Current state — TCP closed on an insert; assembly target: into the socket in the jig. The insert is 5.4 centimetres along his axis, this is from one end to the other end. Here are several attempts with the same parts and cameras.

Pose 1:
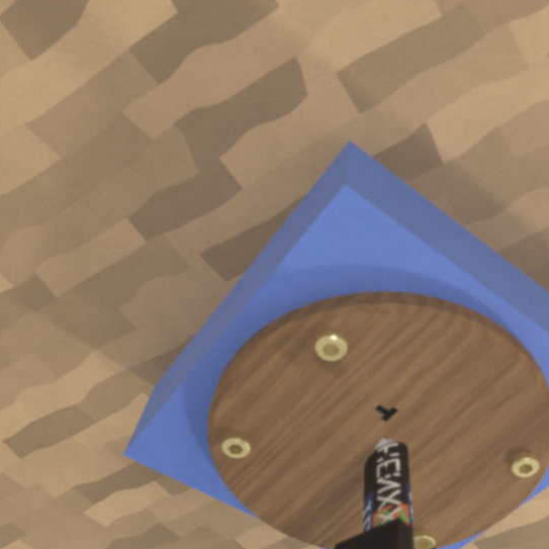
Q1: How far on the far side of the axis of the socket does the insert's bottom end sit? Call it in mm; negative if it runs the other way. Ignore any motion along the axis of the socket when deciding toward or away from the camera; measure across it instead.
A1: 0.0
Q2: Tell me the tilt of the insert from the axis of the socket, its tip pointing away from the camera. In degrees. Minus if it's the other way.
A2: -0.1
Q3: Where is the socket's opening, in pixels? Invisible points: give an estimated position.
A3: (384, 411)

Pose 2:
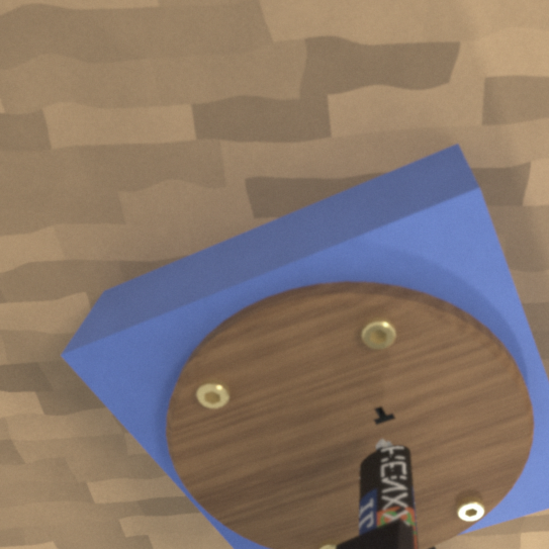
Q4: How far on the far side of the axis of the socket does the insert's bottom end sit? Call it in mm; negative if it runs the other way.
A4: 3.7
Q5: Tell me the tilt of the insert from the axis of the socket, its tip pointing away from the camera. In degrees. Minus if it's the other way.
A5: -0.2
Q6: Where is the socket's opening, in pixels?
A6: (381, 414)

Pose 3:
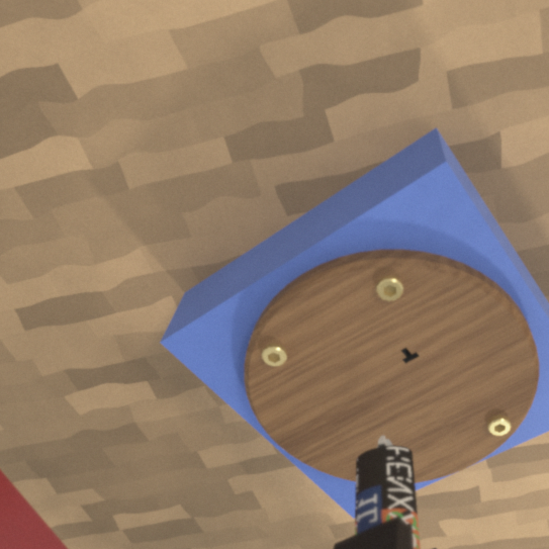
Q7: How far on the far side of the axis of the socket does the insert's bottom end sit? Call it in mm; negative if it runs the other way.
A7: -7.0
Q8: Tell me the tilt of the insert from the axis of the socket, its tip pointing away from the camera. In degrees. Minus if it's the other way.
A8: -1.1
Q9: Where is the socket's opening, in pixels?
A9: (408, 354)

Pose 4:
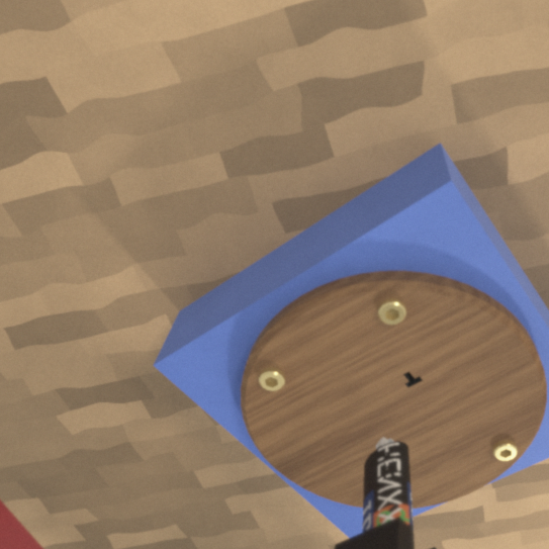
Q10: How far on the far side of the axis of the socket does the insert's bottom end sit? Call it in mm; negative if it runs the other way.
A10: -8.1
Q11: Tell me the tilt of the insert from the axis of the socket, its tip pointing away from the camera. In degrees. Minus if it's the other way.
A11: -0.6
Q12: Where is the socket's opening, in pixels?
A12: (410, 378)

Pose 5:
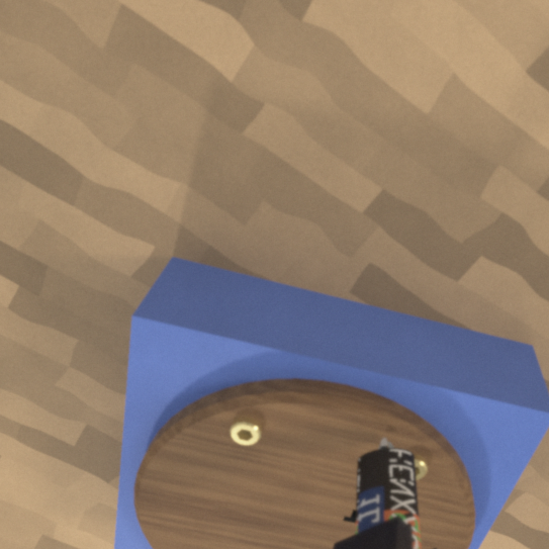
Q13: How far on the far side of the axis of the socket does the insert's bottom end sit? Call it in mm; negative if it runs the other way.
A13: -27.4
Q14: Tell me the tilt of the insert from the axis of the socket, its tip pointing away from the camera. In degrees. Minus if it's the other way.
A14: -1.3
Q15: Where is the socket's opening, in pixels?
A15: (354, 516)

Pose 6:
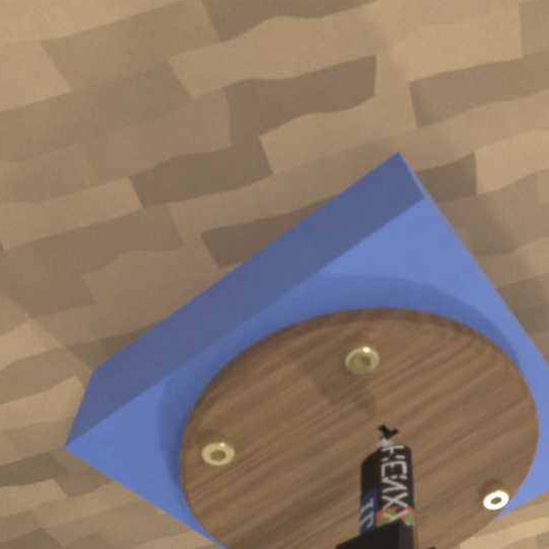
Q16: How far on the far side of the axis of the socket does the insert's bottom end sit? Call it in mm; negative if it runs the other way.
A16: -1.2
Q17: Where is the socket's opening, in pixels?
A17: (385, 431)

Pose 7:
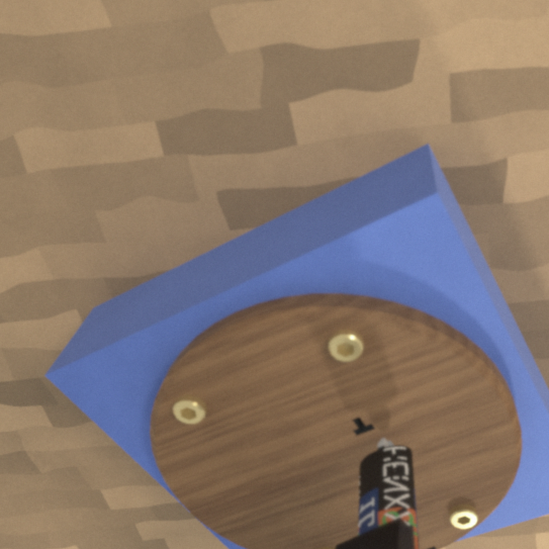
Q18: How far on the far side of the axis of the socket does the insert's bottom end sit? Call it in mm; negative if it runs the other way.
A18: 2.9
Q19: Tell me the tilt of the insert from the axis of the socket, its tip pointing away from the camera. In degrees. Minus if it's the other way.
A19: 0.5
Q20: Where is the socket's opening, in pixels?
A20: (360, 425)

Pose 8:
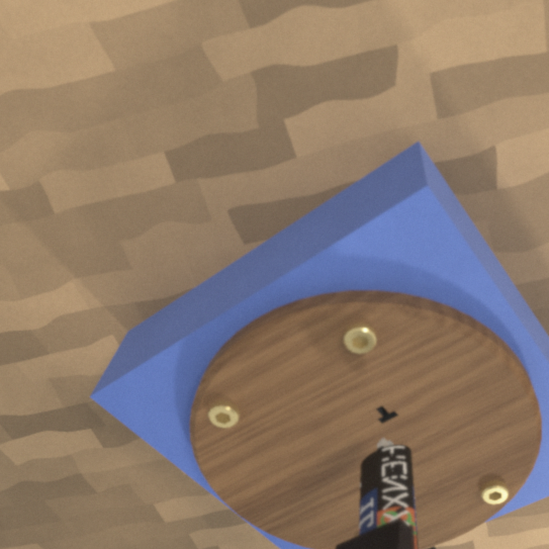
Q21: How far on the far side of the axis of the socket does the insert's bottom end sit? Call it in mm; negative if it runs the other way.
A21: 0.0
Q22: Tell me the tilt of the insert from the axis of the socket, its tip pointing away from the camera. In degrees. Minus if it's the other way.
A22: 0.0
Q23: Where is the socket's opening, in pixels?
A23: (384, 413)
